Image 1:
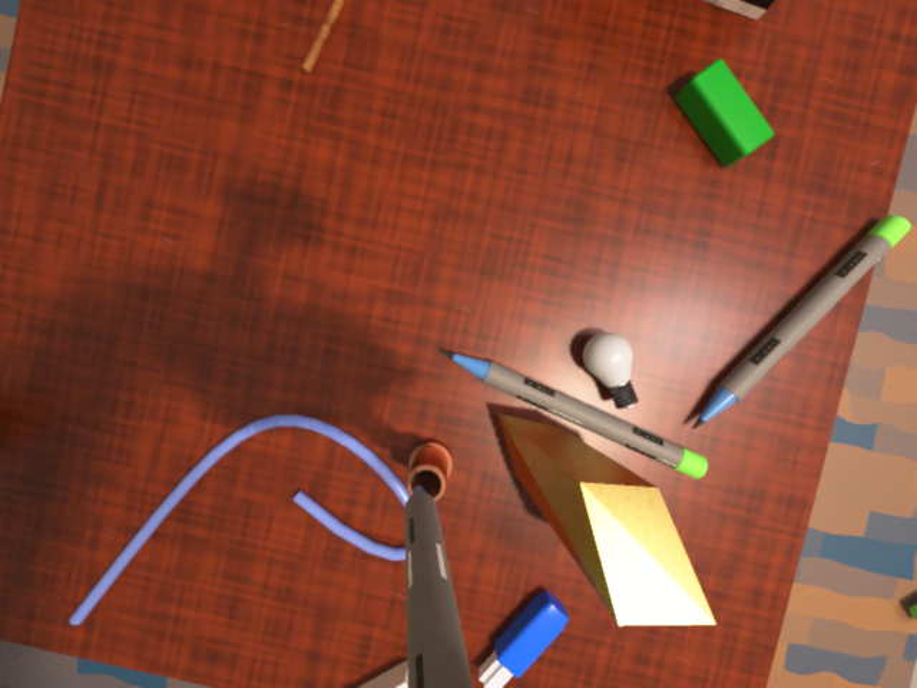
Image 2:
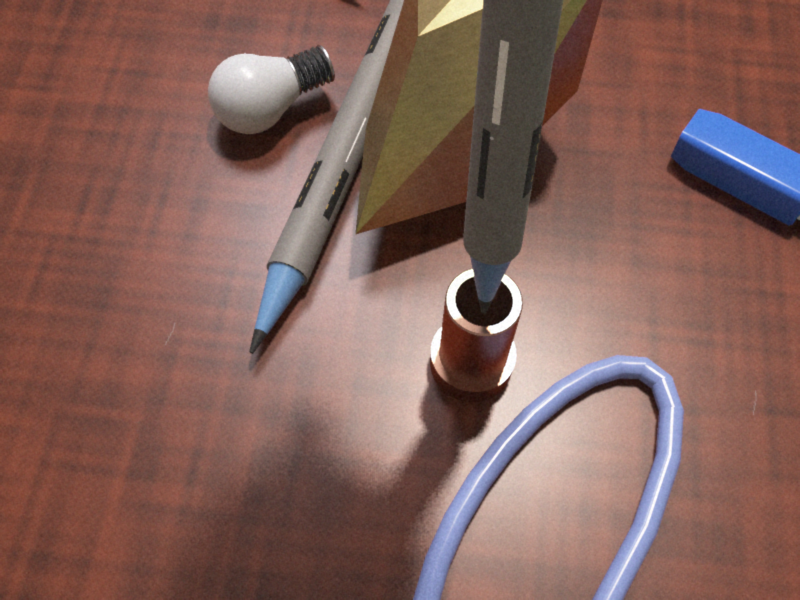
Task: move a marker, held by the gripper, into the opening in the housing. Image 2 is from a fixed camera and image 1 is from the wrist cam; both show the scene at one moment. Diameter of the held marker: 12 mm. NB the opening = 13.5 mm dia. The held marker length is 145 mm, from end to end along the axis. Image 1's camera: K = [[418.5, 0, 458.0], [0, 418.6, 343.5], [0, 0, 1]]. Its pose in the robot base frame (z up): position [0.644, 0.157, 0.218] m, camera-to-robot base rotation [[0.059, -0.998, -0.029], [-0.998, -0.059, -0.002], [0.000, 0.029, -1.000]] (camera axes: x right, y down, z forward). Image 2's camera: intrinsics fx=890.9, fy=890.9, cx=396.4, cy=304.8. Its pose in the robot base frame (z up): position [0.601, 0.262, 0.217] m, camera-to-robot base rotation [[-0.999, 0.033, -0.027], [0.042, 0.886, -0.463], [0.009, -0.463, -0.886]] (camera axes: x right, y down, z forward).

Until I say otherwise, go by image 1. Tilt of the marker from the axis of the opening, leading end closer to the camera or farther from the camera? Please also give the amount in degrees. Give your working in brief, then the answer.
Leading end at (417, 484)
50 mm back along its center line: (424, 541)
If it were straight, that would be at (402, 542)
The difference has a component of 5.2 px closer to the camera
At about 3.1 px/mm, that's 5.2 / 3.1 = 1.7 mm
Its tail end leans asin(1.7 / 50) = 2° that way, so its leading end points farther from the camera
So: 2° farther
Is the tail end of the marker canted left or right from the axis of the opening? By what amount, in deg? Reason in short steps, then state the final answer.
Leading end at (417, 484)
50 mm back along its center line: (424, 541)
If it were straight, that would be at (402, 542)
The difference has a component of 20.6 px right
At about 3.15 px/mm, that's 20.6 / 3.15 = 6.5 mm
Its tail end leans asin(6.5 / 50) = 7° that way, so its leading end points left
So: 7° right
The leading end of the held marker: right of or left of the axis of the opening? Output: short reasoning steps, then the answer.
Leading end at (417, 484), opening at (426, 485)
Gap along the axis ≈ 1.3 mm
Pushed straight in, it lands at (418, 483)
Its miss has a component of 8.1 px left
Scale that way ≈ 2.27 px/mm
Offset = 8.1 / 2.27 = 3.6 mm
So: Left
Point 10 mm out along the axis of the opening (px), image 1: (424, 493)
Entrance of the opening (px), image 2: (484, 300)
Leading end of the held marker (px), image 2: (483, 311)
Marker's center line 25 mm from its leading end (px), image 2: (492, 241)
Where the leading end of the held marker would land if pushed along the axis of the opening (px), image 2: (483, 314)
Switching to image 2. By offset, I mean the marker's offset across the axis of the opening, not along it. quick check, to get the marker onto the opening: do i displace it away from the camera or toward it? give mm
away from the camera, 3.6 mm
